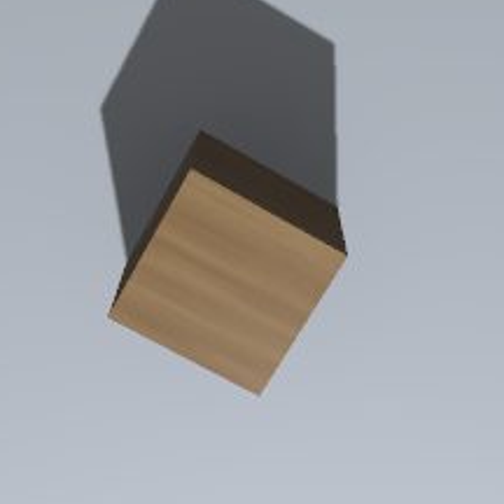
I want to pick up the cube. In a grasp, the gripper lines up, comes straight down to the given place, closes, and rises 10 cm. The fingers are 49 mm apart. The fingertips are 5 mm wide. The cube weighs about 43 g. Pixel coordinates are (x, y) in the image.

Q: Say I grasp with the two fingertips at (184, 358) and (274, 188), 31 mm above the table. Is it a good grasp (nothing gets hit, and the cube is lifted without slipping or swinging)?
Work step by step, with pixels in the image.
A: Way in: clear.
The fingers overlap it by 11 mm from their tips.
Width at the pads: 41 mm
Once gripped, the pads press on it head-on.
Weight: about 43 g
Center of mass: (229, 259), 1 mm horizontally from the middle of where it's gripped
The pads can hold that.
Answer: Yes
